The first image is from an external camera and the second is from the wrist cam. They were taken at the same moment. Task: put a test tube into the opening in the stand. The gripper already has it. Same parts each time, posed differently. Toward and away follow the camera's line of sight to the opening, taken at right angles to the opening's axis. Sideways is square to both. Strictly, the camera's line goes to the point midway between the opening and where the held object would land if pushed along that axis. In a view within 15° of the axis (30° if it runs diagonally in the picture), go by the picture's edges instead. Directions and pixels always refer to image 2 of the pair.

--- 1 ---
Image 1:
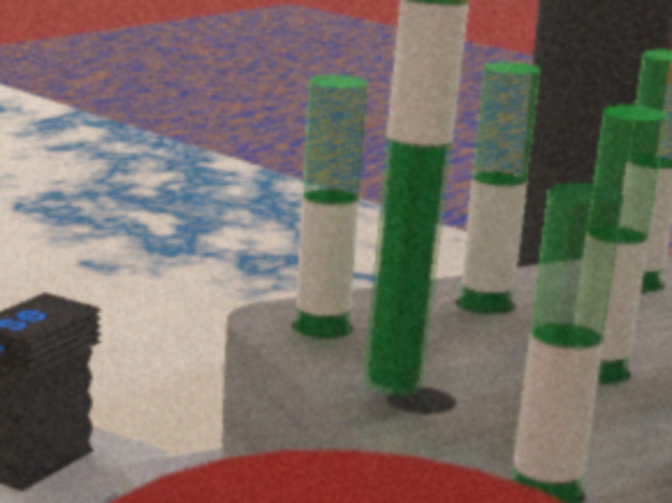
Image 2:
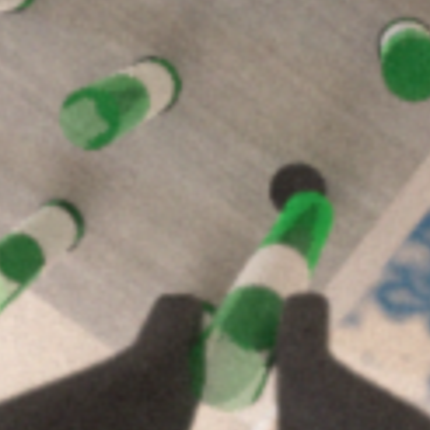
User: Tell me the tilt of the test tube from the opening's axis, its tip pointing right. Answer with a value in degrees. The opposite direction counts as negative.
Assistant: +3
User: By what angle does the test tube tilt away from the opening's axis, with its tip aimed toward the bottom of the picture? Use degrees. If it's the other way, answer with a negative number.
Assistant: 0
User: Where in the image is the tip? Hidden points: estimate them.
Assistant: [309, 215]
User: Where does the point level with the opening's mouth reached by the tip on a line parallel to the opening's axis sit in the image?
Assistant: [310, 212]

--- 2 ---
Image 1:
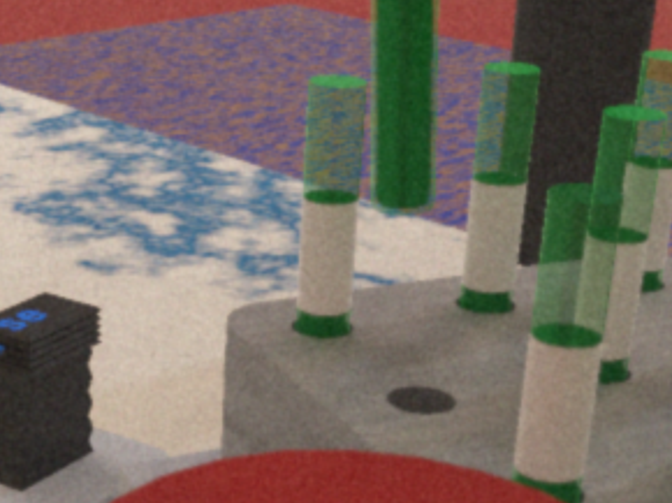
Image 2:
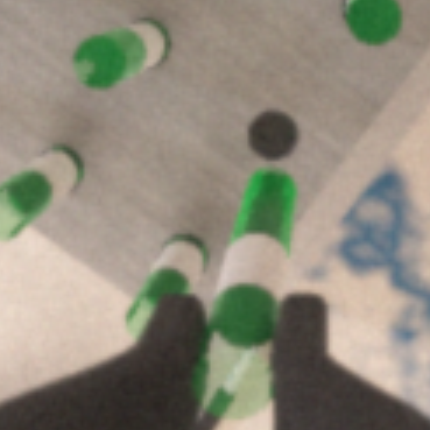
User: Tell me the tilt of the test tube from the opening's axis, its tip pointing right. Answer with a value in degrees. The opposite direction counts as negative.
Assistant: 0
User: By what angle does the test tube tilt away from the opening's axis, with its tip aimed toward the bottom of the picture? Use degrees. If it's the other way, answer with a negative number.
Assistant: -4
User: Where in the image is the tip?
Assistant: [271, 189]
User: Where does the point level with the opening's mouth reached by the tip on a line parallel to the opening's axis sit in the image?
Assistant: [280, 159]

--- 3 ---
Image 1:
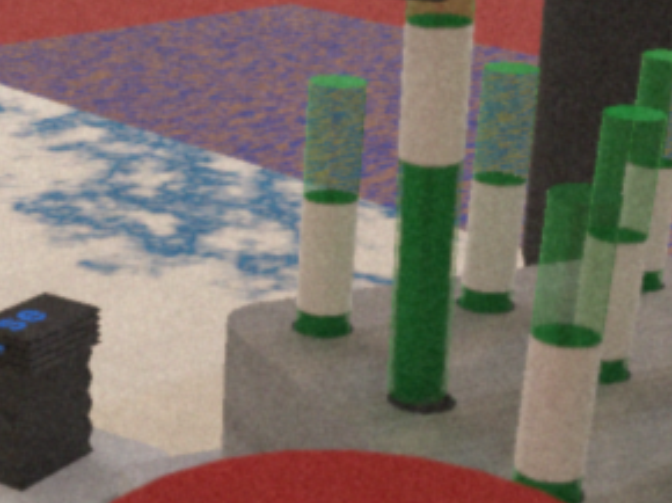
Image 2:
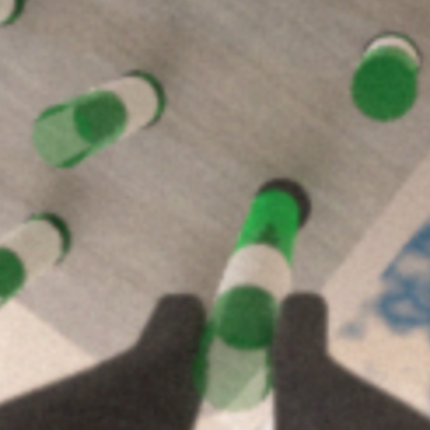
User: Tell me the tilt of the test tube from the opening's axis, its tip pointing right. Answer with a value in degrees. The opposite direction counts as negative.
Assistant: -4
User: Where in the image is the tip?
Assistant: [274, 214]
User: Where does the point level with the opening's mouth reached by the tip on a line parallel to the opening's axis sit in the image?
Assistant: [274, 213]

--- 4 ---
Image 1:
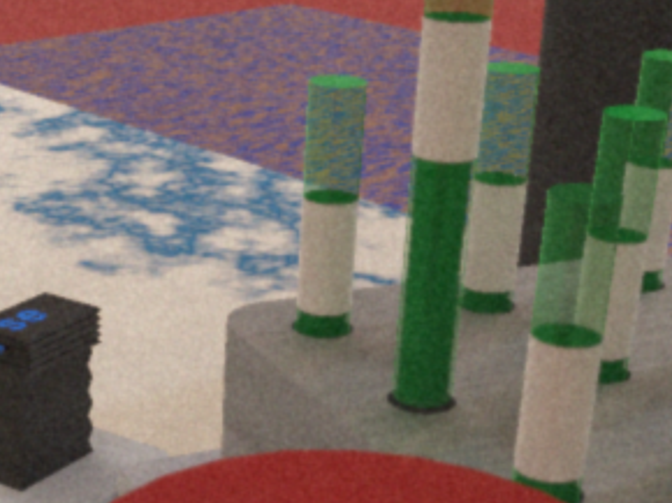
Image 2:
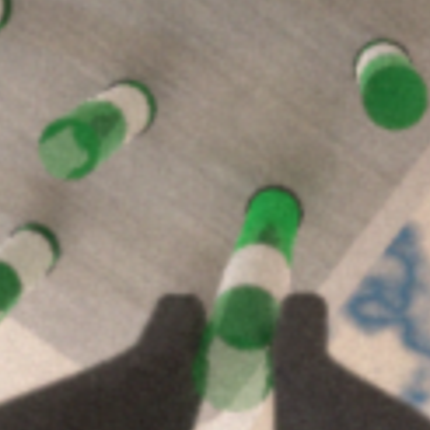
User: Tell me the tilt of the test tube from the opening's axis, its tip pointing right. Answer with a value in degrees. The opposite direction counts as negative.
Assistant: 0
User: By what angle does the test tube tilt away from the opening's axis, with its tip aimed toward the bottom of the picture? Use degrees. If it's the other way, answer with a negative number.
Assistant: 0
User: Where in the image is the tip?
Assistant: [274, 214]
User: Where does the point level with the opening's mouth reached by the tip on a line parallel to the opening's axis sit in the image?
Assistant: [274, 213]
